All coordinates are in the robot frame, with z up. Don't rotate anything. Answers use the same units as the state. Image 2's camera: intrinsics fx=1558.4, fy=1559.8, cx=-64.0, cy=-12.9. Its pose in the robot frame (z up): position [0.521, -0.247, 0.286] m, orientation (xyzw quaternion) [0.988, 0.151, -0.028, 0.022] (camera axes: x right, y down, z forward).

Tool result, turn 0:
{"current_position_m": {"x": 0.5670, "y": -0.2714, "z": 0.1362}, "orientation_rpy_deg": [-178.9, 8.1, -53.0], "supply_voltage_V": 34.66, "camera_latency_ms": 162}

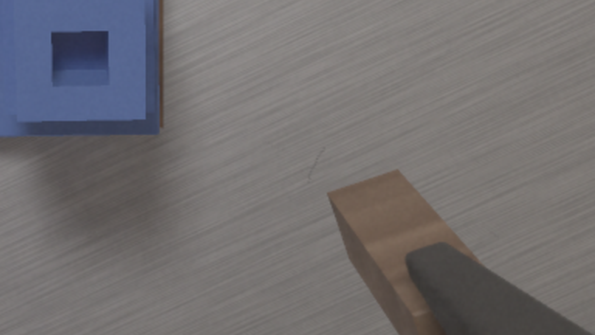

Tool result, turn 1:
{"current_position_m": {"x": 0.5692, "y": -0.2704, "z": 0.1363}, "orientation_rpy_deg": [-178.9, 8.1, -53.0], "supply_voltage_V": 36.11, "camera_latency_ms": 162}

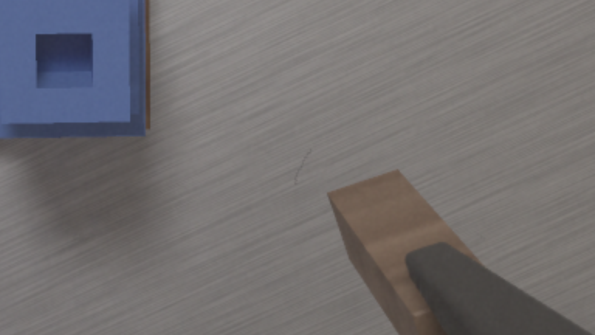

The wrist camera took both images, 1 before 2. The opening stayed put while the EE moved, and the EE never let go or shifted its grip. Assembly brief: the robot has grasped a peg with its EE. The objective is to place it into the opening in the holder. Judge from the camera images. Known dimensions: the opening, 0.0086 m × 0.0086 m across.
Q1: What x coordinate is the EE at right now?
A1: 0.5692
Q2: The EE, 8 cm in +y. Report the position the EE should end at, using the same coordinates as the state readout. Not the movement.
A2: {"x": 0.5692, "y": -0.1904, "z": 0.1363}
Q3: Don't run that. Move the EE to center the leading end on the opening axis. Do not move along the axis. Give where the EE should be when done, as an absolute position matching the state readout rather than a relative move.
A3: {"x": 0.5369, "y": -0.2796, "z": 0.1366}
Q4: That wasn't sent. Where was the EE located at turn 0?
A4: {"x": 0.5670, "y": -0.2714, "z": 0.1362}
